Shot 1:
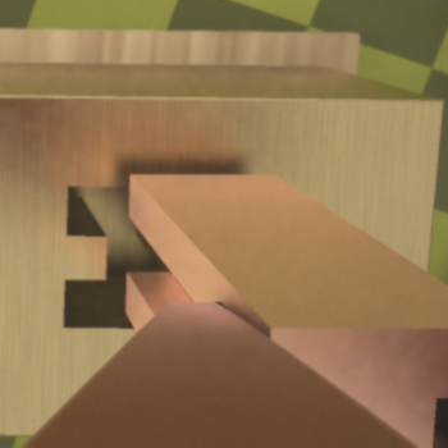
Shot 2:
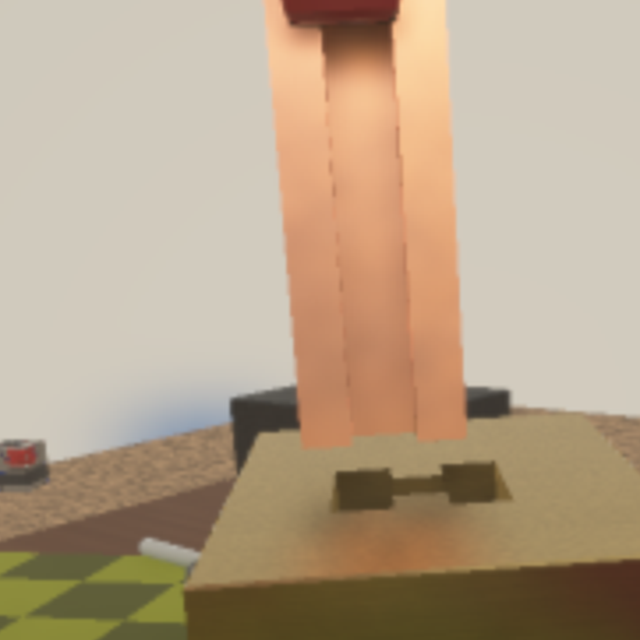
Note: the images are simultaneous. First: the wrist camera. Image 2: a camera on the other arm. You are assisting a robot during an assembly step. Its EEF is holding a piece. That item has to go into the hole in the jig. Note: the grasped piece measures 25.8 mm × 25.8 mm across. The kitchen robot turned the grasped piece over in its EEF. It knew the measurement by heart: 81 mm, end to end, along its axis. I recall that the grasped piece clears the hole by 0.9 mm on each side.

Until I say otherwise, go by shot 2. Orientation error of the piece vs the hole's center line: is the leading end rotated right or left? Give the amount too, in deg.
0°
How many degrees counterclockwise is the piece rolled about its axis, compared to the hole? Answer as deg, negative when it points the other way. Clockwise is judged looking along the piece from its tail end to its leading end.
+1
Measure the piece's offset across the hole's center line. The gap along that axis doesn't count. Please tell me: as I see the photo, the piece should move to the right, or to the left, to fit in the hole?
To the right
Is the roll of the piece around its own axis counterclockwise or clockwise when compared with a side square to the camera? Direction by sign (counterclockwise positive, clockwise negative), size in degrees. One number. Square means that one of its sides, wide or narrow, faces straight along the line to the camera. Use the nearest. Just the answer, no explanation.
+1
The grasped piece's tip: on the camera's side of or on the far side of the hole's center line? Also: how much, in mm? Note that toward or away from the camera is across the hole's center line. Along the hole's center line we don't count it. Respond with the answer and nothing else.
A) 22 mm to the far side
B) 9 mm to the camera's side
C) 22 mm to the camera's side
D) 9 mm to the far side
D
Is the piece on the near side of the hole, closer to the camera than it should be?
No
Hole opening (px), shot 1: [138, 258]
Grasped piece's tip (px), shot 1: [199, 244]
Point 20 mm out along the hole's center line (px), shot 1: [161, 291]
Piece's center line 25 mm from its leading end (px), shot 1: [238, 285]
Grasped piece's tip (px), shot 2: [383, 428]
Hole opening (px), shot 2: [418, 485]
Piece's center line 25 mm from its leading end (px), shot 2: [372, 278]
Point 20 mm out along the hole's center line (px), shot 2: [411, 362]
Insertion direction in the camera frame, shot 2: [0.05, 0.97, 0.24]
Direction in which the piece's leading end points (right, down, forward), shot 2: [0.05, 0.97, 0.24]
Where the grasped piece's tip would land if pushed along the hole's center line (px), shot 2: [386, 474]
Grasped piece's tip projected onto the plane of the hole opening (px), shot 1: [188, 233]
